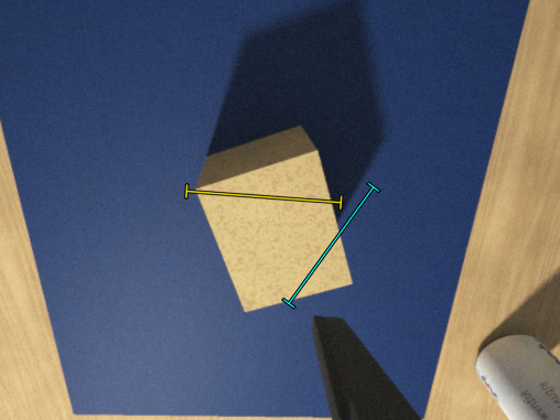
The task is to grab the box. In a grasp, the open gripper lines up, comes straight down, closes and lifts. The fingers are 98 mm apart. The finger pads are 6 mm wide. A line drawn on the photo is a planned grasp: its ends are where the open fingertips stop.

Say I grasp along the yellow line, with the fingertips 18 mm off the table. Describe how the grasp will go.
It's held firmly, and lifts cleanly.
